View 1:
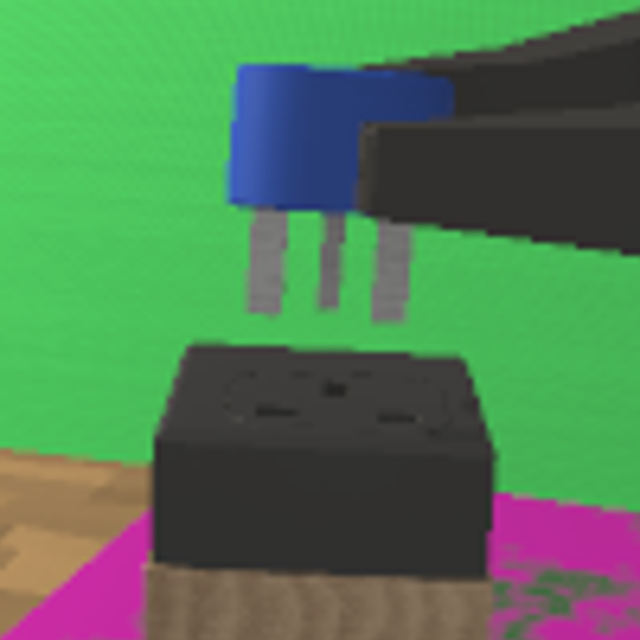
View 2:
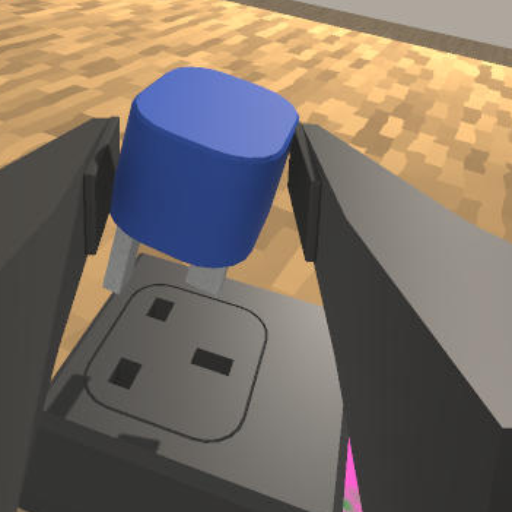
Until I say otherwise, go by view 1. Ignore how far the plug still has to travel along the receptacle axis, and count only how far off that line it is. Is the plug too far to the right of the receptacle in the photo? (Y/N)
N

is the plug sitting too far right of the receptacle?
no

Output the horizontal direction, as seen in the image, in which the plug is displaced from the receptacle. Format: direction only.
left

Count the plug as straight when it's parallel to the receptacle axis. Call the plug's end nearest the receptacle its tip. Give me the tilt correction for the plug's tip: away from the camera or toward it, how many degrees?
Away from the camera, 8°

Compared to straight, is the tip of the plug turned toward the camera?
Yes

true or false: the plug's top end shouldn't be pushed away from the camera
true

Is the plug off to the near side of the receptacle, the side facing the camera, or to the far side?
near

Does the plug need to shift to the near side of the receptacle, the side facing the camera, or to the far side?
far
